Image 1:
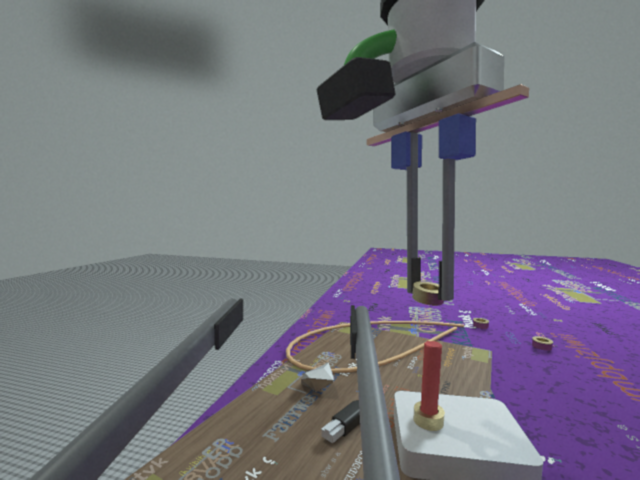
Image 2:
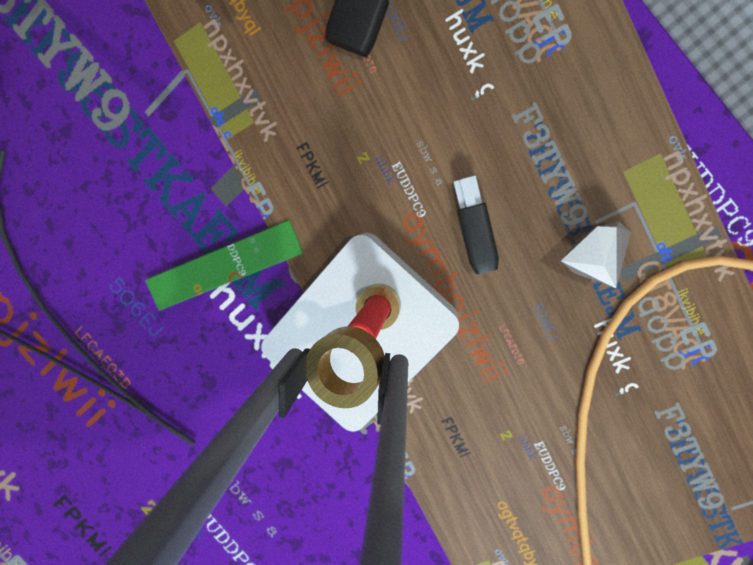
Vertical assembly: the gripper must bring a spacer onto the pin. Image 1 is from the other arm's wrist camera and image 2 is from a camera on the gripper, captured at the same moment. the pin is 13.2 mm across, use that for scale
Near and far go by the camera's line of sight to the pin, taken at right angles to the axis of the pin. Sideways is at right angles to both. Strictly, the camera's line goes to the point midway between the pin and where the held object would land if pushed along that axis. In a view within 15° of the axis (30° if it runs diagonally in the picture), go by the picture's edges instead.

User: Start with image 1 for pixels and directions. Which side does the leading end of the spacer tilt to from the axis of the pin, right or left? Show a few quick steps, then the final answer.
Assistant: Leading end at (427, 299)
10 mm back along its center line: (429, 287)
If it were straight, that would be at (428, 286)
The difference has a component of 1.3 px right
At about 1.41 px/mm, that's 1.3 / 1.41 = 0.9 mm
Its rear end leans asin(0.9 / 10) = 5° that way, so its leading end points left
Final answer: Left

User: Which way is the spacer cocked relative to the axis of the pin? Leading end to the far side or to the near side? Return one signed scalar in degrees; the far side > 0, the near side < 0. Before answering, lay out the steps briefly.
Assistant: If it were straight, the spacer would be seen about 75° from end-on
It's seen about 70° from end-on
Its rear end leans 75 - 70 = 5° to the near side, so its leading end points to the far side
Final answer: 5

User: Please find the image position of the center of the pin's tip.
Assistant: (433, 343)

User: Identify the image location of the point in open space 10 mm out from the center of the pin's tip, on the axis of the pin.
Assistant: (433, 331)

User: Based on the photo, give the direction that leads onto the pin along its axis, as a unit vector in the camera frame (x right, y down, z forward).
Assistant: [-0.01, 0.99, 0.13]

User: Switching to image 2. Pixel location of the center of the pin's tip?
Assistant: (357, 339)

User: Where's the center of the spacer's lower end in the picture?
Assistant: (351, 361)

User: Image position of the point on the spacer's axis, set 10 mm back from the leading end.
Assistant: (340, 371)

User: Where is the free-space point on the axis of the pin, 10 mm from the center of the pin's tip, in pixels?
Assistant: (352, 347)

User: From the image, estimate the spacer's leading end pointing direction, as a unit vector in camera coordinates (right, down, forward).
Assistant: [0.27, -0.14, 0.95]

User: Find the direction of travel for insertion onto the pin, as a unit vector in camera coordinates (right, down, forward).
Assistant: [0.14, -0.17, 0.98]

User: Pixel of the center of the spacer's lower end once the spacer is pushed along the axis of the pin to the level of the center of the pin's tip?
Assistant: (368, 331)

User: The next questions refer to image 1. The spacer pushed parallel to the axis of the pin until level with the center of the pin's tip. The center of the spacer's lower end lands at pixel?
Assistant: (425, 342)
